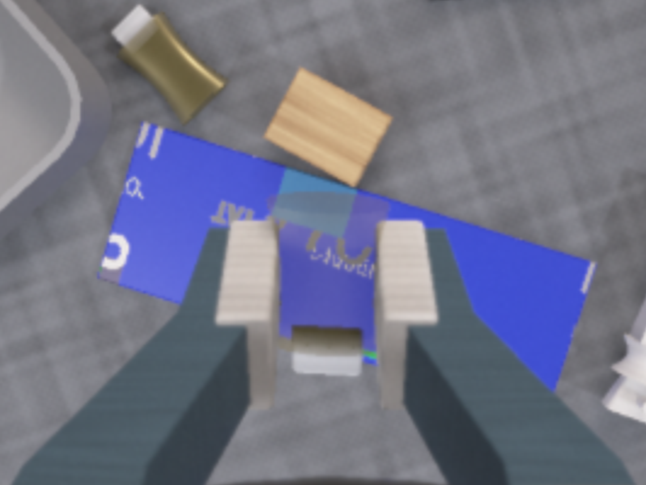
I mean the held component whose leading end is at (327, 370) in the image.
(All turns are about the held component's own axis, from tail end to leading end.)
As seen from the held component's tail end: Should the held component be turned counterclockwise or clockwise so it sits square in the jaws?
counterclockwise

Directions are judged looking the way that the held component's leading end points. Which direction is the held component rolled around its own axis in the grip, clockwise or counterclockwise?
clockwise

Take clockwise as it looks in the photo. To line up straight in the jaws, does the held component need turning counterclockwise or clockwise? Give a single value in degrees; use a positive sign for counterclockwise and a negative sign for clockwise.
5

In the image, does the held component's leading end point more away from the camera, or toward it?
away
